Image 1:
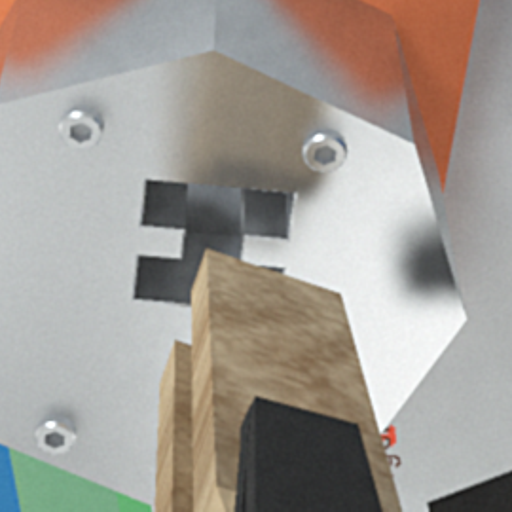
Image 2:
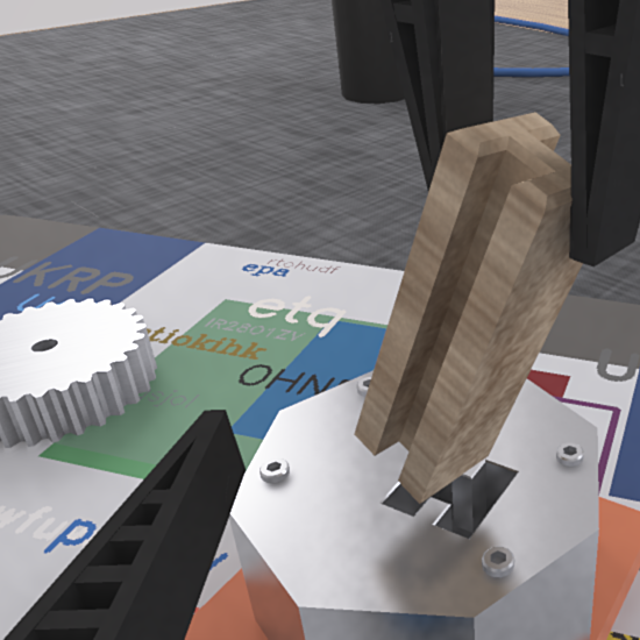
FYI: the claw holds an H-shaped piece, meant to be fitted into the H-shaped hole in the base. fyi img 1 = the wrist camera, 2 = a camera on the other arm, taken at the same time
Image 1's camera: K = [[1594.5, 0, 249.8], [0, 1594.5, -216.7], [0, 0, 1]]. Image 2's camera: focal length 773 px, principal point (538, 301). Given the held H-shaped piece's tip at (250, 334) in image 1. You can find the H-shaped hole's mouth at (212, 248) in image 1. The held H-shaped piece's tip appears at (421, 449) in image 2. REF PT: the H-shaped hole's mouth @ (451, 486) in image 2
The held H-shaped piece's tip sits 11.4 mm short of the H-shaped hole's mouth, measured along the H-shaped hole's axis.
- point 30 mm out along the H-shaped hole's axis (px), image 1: (207, 437)
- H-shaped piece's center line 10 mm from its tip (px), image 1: (254, 369)
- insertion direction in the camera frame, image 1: [0.00, -0.38, 0.93]
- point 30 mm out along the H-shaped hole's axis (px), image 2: (444, 347)
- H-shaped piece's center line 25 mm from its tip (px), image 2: (462, 346)
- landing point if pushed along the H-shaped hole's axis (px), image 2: (424, 499)
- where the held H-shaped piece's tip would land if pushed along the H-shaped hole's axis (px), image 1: (249, 268)

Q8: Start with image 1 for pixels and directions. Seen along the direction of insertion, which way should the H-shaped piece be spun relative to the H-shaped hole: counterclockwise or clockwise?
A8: It should be spun counterclockwise.

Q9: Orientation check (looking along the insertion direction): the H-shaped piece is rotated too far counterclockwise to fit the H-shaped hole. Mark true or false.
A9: False

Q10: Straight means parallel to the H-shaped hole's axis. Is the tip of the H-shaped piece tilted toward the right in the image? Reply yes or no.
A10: no

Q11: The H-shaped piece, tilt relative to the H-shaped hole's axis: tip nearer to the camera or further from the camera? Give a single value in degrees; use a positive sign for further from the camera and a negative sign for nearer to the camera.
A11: 20.5

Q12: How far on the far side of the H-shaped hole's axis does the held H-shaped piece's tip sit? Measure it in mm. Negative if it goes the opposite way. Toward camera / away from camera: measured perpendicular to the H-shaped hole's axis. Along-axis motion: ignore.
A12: 2.9

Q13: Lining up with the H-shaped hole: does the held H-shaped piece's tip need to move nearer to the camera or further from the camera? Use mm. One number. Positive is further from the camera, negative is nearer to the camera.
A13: -2.9

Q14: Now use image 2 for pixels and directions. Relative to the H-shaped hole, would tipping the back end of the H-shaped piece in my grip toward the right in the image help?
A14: No

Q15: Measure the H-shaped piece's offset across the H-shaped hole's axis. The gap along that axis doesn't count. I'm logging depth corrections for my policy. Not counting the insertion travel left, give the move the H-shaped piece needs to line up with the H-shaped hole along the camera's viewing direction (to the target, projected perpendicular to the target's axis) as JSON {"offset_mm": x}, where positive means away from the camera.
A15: {"offset_mm": 2.5}

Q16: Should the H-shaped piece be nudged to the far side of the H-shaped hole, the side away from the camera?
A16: Yes
